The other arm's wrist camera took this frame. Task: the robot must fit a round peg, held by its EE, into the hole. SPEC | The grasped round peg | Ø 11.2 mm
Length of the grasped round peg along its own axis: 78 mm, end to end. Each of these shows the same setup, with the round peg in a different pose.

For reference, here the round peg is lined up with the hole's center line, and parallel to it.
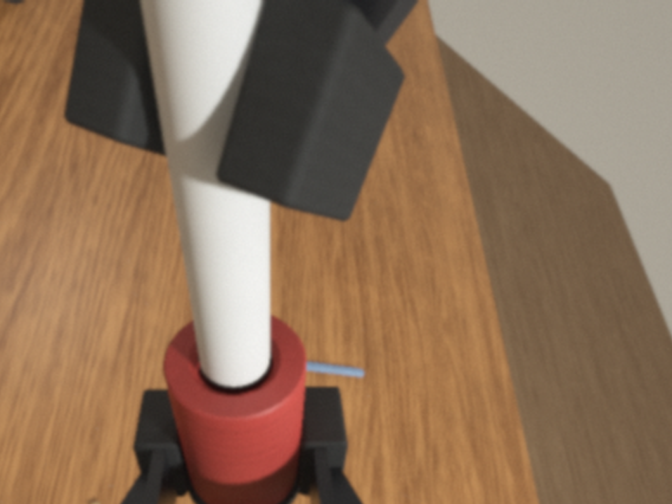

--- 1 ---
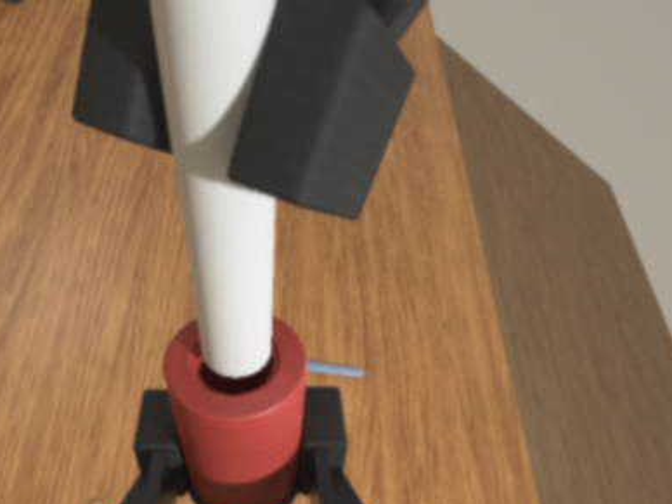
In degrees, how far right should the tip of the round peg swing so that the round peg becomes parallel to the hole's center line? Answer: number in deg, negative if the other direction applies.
1
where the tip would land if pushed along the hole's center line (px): (236, 350)
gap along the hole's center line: 0 mm

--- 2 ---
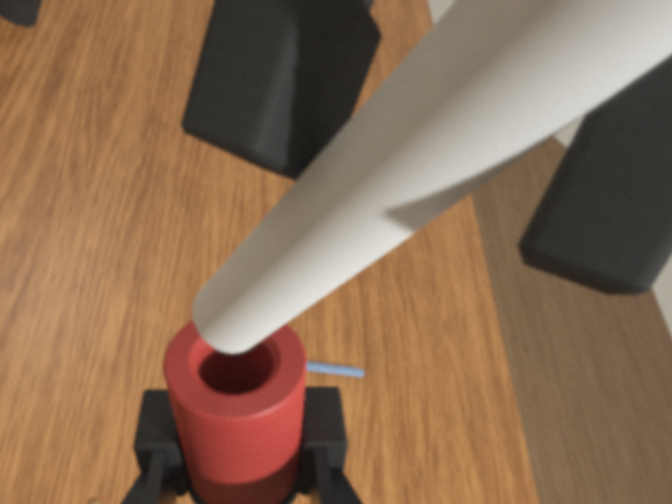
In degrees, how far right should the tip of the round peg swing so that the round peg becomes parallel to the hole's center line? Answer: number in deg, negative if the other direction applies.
25
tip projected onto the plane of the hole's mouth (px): (232, 359)
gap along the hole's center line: 10 mm
